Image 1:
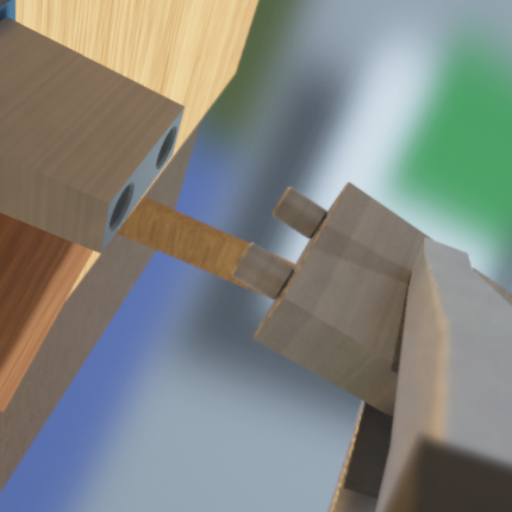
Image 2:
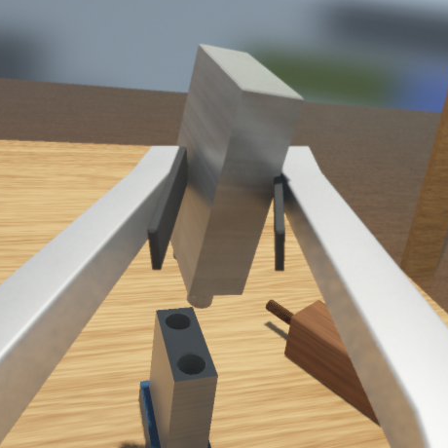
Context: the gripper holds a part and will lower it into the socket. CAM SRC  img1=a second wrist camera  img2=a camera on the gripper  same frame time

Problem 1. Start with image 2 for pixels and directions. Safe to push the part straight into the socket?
No. Tilt the part's tail end 7° left and 5° away from the camera, pivoting on its tip. Then push it straight in.
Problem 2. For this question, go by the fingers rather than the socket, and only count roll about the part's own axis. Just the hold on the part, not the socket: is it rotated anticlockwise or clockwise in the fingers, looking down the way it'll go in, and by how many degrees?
Anticlockwise, 22°
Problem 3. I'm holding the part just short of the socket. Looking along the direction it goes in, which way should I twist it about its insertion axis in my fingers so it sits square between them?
Clockwise
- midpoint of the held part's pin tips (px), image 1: (261, 227)
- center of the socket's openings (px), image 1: (145, 175)
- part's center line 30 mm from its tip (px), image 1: (379, 301)
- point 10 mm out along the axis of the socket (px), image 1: (195, 198)
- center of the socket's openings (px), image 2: (184, 340)
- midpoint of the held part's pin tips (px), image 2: (190, 278)
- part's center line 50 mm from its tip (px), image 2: (228, 135)
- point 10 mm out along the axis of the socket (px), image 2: (187, 315)
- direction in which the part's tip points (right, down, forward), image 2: [-0.26, 0.89, 0.38]
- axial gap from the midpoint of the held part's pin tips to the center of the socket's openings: 24.1 mm
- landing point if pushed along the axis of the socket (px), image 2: (183, 340)
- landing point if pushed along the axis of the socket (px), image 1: (146, 174)
